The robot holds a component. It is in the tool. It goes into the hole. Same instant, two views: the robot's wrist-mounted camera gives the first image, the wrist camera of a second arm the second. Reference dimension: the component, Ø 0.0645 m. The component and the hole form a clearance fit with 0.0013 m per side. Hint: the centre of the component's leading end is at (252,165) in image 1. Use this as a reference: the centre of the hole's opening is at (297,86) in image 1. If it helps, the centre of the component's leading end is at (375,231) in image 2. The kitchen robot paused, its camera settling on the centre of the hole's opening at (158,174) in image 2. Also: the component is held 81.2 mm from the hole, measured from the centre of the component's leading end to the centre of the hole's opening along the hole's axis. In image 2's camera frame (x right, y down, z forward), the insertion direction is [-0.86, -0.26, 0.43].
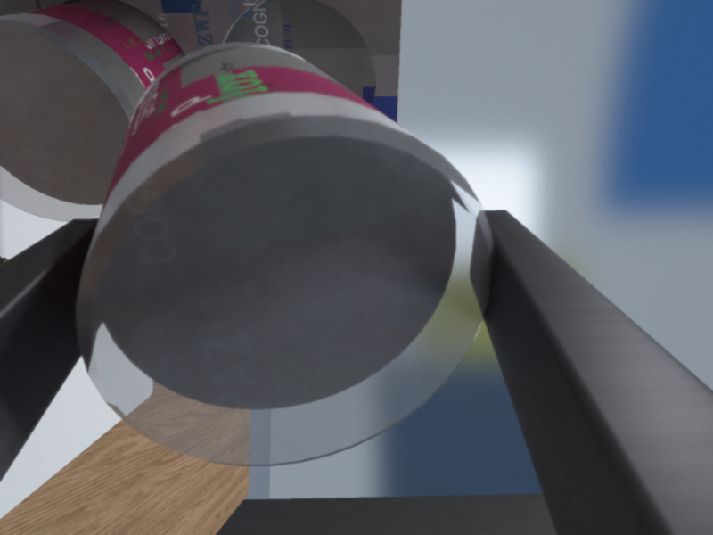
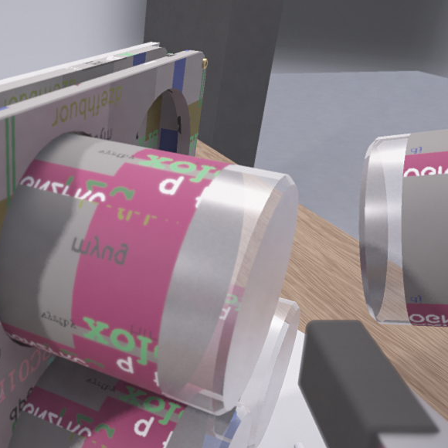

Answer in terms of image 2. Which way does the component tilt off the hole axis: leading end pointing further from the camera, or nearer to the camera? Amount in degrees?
Further, 8°
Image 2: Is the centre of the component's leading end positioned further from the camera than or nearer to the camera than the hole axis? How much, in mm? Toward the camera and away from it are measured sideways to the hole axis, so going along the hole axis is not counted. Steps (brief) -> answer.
Image 2: leading end at (375,231), hole at (158,174)
Image 1: leading end at (252,165), hole at (297,86)
Let g be the gap along the axis, d the offset away from image 2's camera, and s the offset downward in image 2
s ≈ 3.9 mm
In image 2 it looks 77.8 mm out along the axis: 0.94 g + 0.34 d = 77.8
In image 1 it looks 25.0 mm out along the axis: 0.25 g + 0.96 d + 0.12 s = 25.0
Solving: g = 81.2 mm, d = 4.4 mm
Final answer: Further, 4.4 mm
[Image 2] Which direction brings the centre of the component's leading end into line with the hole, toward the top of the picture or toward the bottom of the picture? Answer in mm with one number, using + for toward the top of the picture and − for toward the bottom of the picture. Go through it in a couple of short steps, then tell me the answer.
Leading end at (375,231), hole at (158,174)
Gap along the axis ≈ 81.2 mm
Pushed straight in, it lands at (160,185)
Its miss has a component of 9.7 px toward the bottom of the picture
Scale that way ≈ 2.51 px/mm
Offset = 9.7 / 2.51 = 3.9 mm
Final answer: 3.9
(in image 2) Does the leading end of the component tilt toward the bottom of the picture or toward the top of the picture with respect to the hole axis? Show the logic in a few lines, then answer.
Leading end at (375,231)
10 mm back along its center line: (407,230)
If it were straight, that would be at (406,238)
The difference has a component of 8.0 px toward the top of the picture
At about 2.98 px/mm, that's 8.0 / 2.98 = 2.7 mm
Its rear end leans asin(2.7 / 10) = 16° that way, so its leading end points toward the bottom of the picture
Final answer: Down
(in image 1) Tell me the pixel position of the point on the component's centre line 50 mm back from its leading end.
(282,245)
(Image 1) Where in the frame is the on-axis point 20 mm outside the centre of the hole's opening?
(292,98)
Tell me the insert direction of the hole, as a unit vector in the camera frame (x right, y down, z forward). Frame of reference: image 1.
[-0.02, -0.56, 0.83]
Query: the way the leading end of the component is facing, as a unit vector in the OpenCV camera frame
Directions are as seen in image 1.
[-0.32, -0.51, 0.80]
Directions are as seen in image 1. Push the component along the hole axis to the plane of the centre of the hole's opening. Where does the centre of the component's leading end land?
(285,93)
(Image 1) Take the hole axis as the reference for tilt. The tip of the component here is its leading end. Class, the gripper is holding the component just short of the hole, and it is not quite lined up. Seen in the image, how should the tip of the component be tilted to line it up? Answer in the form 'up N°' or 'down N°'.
up 2°
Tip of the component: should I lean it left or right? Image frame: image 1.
Right.
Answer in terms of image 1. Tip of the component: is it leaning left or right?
Left.
